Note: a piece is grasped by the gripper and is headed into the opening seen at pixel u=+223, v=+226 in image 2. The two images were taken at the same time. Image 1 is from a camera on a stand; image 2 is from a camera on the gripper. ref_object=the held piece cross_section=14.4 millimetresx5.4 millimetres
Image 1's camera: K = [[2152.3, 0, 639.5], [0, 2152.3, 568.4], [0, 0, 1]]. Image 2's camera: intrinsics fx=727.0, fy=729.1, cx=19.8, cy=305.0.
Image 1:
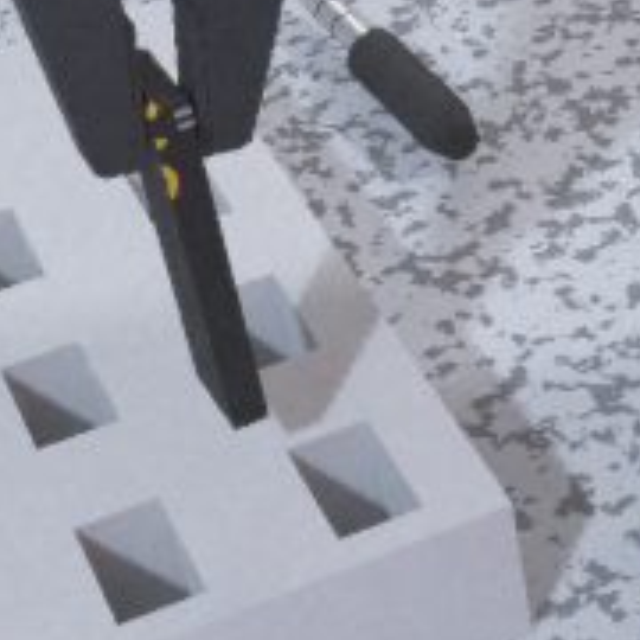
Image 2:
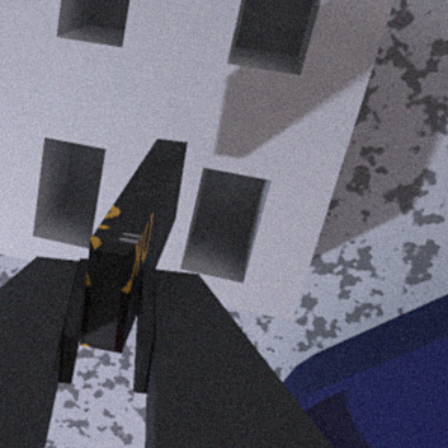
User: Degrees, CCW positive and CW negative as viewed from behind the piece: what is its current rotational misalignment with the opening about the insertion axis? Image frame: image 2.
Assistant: 3°
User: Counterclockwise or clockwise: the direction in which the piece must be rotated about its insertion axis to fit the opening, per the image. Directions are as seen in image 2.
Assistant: clockwise
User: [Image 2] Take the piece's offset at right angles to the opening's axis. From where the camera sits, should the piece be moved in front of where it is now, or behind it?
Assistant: behind
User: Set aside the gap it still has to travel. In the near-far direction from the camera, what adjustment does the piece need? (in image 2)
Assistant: Move it farther from the camera.
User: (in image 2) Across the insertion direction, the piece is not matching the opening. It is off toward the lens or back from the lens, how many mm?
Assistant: Toward the lens, 9.9 mm.
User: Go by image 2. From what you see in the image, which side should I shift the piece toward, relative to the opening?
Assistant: The right
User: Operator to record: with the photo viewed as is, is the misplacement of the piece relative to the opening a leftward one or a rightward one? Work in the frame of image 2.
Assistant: Leftward
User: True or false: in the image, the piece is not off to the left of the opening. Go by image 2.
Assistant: False
